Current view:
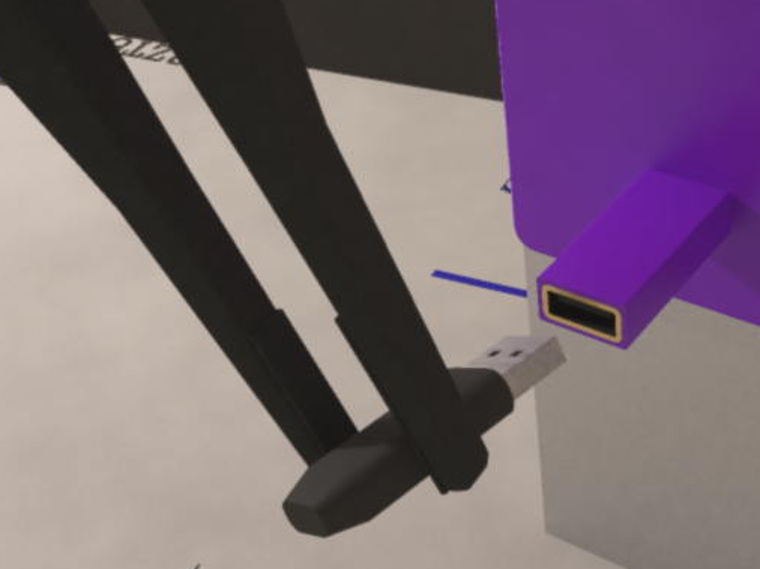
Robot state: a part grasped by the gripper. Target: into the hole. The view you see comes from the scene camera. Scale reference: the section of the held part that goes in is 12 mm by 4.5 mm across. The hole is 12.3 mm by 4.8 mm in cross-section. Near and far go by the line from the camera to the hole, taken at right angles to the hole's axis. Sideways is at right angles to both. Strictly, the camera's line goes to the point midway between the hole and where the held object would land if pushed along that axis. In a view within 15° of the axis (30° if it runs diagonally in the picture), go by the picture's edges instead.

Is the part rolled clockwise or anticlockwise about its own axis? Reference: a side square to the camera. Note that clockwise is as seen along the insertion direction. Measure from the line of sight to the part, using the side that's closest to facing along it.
clockwise
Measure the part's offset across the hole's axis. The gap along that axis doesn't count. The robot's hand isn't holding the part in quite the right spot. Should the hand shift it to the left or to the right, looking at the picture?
It should shift it to the right.
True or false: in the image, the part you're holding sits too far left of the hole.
True
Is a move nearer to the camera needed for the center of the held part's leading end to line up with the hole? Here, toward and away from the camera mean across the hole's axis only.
yes
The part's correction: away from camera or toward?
Toward the camera.
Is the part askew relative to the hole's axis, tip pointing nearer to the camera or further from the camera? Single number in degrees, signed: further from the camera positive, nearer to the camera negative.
-6
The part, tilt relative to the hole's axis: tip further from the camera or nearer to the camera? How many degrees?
6° nearer
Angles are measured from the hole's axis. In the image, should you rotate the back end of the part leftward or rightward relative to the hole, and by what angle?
Rightward, 8°
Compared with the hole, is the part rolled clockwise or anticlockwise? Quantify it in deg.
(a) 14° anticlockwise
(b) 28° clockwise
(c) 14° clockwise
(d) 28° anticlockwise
d
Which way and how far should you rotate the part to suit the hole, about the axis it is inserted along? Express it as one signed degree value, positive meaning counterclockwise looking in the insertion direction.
-28°
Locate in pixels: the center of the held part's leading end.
[536, 347]
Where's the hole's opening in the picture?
[581, 313]
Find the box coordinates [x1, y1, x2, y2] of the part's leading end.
[507, 334, 567, 361]
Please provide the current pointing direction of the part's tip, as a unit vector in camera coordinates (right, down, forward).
[0.70, -0.44, 0.56]
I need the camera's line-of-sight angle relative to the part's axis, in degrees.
58
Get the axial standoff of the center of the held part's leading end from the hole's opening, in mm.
8.7
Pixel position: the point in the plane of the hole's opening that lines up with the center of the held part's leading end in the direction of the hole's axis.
[567, 316]
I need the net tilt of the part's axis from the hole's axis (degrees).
10
